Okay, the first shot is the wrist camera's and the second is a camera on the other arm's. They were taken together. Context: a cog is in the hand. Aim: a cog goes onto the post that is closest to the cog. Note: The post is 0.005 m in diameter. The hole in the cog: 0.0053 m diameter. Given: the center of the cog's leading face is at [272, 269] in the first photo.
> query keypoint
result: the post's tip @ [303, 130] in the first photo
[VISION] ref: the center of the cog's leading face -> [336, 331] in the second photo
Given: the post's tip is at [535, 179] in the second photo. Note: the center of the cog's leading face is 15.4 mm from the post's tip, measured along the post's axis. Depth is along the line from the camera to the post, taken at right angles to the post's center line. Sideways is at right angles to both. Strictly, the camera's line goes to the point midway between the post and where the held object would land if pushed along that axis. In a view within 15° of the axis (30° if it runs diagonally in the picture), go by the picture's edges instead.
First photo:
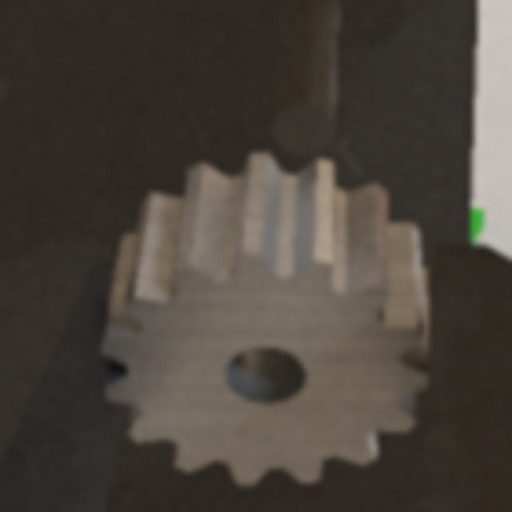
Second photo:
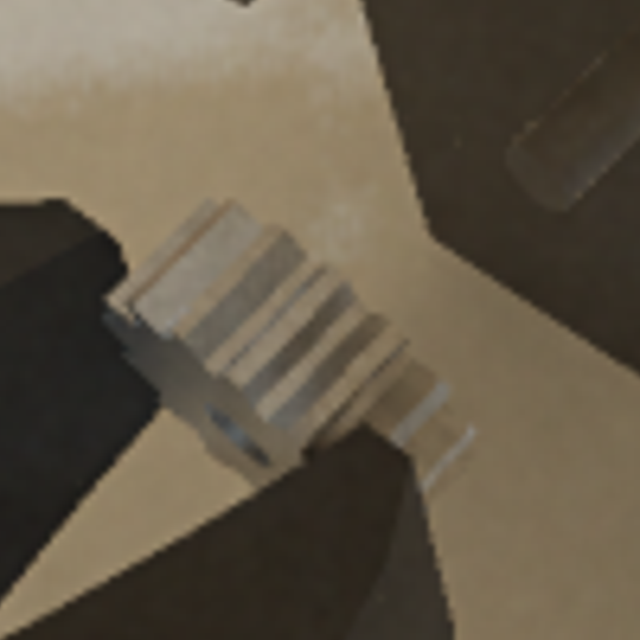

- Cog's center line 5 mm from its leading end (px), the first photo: [268, 329]
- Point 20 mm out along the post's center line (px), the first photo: [292, 326]
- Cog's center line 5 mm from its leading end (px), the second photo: [279, 392]
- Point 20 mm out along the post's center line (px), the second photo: [304, 403]
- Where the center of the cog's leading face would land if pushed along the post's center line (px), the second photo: [514, 161]
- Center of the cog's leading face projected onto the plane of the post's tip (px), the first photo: [283, 124]
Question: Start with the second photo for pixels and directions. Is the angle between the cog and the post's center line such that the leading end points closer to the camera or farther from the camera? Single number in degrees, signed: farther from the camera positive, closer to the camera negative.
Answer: -3
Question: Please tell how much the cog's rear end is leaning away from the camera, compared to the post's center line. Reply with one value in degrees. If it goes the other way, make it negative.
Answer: 3
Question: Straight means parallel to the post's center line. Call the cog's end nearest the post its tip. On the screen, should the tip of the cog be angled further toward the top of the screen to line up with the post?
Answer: No
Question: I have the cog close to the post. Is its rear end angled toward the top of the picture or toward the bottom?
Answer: Bottom
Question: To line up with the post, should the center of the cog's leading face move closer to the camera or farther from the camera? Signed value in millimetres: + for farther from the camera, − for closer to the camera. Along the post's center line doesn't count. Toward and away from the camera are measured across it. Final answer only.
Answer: -0.4
